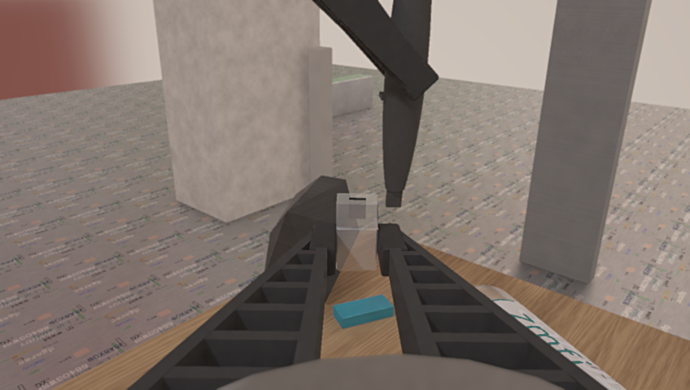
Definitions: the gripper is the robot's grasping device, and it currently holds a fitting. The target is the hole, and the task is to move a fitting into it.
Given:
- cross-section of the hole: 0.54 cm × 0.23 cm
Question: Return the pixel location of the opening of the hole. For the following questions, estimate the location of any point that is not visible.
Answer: (357, 198)

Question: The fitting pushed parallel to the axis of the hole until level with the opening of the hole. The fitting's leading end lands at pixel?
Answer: (393, 207)

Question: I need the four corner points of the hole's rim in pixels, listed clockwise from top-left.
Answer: (349, 197), (365, 197), (366, 200), (349, 200)

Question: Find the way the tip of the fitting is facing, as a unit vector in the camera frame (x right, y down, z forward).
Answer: [-0.04, 0.89, 0.45]

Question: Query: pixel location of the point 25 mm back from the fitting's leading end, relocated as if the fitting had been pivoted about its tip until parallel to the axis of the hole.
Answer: (396, 126)

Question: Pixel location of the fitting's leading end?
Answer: (393, 206)

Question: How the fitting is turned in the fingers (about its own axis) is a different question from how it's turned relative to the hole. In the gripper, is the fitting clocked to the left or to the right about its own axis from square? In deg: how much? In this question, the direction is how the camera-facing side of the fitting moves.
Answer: Hard to tell from this view: probably between 23 degrees left and 7 degrees right. I'd look again from closer, or from another side.

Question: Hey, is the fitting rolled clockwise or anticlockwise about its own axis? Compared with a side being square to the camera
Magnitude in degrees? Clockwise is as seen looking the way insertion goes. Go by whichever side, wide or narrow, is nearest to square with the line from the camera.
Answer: Unclear from this view: somewhere between 1 degree anticlockwise and 31 degrees anticlockwise. A closer look or another angle would help.

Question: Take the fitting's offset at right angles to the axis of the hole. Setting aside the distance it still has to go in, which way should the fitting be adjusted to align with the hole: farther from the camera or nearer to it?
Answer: Farther

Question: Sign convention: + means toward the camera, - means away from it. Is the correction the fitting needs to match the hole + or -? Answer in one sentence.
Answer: The correction is -.

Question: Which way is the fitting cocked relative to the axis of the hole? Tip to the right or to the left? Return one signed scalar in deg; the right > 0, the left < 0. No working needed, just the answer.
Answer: -2

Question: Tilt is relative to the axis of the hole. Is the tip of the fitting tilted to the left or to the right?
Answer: The tip is tilted to the left.

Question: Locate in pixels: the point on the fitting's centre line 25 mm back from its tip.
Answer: (400, 129)

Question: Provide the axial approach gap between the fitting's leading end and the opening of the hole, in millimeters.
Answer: 0.3 mm

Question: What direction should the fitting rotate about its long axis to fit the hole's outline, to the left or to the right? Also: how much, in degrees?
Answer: Unclear from this view: probably between 26 degrees left and 5 degrees right. I'd look again from closer, or from another side.

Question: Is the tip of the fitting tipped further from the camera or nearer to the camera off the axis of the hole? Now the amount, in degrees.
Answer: Further, 7 degrees

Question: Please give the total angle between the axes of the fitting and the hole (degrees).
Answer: 7 degrees
